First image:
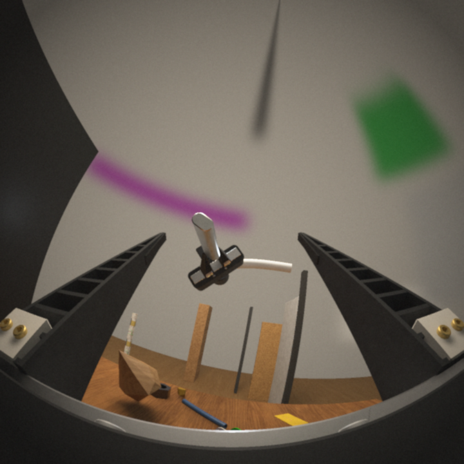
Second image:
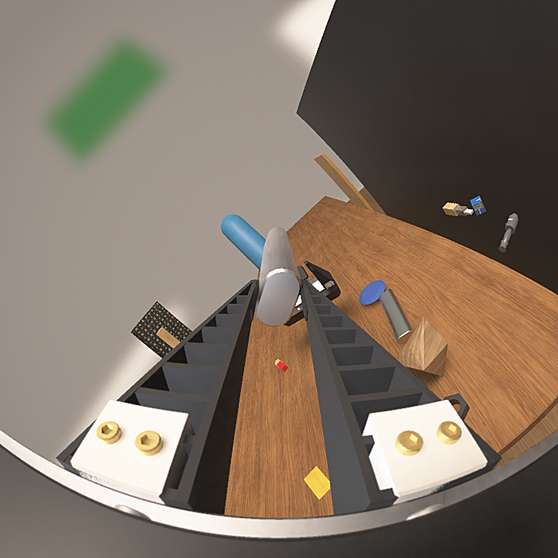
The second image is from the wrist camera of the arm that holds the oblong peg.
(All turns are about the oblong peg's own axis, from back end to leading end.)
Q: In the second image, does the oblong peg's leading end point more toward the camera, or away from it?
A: away
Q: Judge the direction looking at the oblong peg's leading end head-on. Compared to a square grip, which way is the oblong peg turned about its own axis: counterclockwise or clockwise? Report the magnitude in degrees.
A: 18° counterclockwise
